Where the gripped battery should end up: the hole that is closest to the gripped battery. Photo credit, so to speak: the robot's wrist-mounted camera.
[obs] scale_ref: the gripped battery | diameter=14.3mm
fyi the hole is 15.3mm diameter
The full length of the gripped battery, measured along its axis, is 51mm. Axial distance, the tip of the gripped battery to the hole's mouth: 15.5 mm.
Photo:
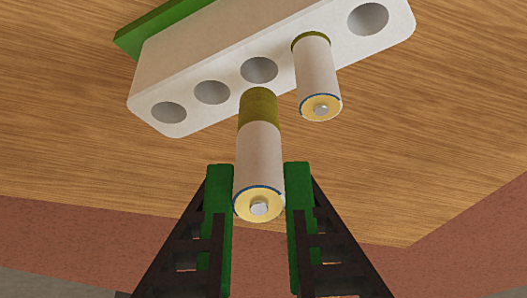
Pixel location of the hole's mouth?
(259, 70)
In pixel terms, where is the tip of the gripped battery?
(258, 102)
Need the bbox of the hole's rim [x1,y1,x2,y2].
[239, 56, 278, 83]
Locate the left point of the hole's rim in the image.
(239, 71)
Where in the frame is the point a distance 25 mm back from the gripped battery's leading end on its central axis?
(258, 145)
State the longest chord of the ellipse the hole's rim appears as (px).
38
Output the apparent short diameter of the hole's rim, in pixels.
27
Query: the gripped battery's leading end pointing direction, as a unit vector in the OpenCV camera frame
[-0.06, -0.49, 0.87]
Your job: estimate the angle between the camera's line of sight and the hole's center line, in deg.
45
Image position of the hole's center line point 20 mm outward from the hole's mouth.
(260, 109)
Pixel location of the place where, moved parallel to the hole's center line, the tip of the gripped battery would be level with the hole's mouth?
(258, 72)
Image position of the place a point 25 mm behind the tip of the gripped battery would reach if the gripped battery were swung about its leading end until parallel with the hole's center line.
(259, 159)
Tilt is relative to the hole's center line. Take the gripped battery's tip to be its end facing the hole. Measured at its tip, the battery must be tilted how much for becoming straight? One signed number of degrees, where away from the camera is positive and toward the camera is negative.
-16°
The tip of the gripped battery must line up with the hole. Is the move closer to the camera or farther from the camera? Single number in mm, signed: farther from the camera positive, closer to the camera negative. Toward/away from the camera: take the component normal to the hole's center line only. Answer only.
-1.2
